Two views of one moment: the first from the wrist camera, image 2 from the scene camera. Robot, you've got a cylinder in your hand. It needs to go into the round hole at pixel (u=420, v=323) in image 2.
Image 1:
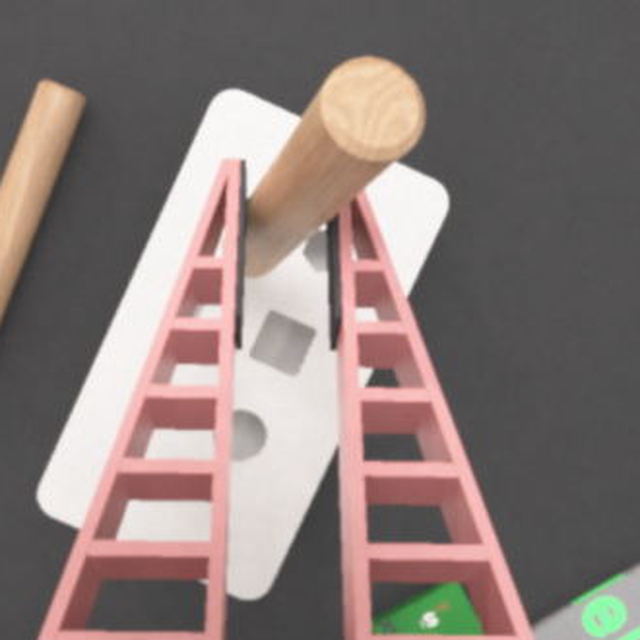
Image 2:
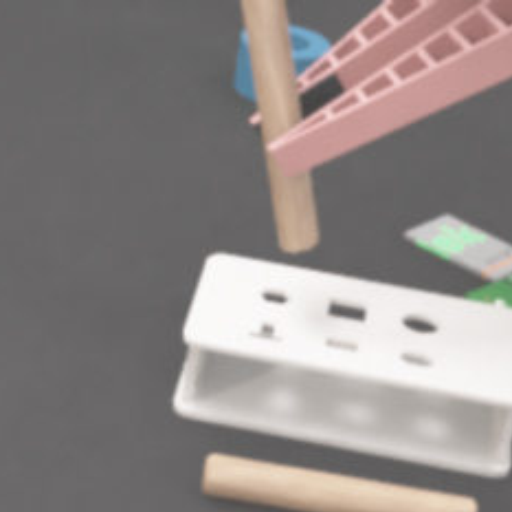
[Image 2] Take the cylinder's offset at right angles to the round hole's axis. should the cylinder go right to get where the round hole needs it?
yes

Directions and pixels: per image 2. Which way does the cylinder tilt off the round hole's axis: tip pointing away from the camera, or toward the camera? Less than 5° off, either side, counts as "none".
none

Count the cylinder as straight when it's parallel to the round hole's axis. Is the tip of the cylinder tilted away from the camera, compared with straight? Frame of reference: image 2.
No

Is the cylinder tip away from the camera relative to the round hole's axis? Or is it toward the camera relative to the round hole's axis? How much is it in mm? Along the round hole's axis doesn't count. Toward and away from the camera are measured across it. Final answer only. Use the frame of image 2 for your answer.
15.7 mm toward

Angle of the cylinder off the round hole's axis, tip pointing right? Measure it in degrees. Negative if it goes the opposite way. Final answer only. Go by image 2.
+18

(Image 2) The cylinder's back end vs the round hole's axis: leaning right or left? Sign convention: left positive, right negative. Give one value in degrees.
+18
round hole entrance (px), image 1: (240, 435)
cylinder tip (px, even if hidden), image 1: (250, 249)
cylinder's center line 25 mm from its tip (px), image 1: (279, 215)
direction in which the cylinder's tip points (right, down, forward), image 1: [-0.20, 0.19, 0.96]
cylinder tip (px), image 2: (300, 245)
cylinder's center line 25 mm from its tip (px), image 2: (286, 157)
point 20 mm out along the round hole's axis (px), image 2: (436, 261)
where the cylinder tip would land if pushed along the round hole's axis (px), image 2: (285, 323)
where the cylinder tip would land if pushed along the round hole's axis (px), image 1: (252, 240)
